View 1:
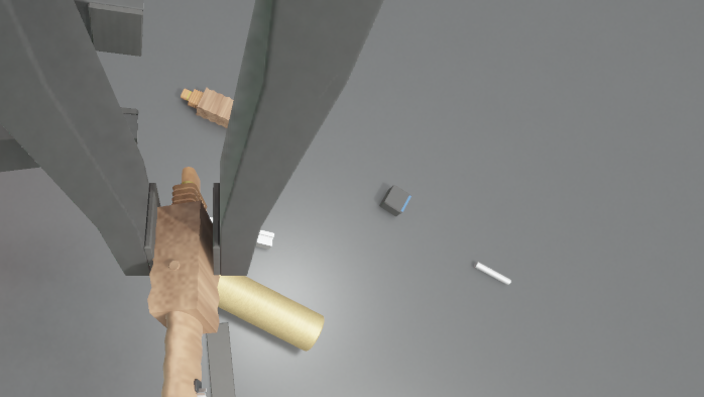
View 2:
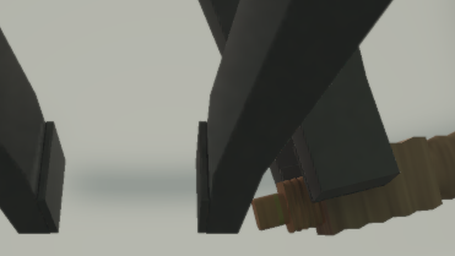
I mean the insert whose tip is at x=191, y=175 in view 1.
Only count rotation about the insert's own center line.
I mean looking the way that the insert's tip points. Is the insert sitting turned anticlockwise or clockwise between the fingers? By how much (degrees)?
anticlockwise, 15°

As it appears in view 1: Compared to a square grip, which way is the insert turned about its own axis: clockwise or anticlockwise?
anticlockwise

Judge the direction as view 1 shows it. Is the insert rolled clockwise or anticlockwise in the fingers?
anticlockwise

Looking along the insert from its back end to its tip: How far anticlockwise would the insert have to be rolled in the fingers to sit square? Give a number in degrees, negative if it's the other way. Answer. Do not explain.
-15
